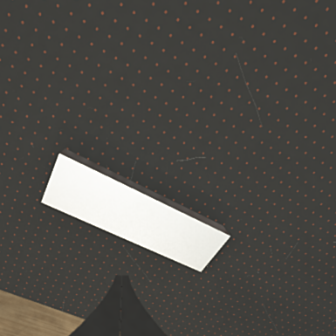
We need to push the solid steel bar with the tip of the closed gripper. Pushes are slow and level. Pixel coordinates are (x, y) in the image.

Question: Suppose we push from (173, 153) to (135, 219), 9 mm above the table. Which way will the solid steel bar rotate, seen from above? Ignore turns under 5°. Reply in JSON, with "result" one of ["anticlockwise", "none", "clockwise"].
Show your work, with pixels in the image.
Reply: In the image, it goes mostly down.
The center of mass is at (138, 214).
The push's line passes through the center of mass.
Pushing down, through the center of mass, slides it with almost no turn.
Answer: {"result": "none"}
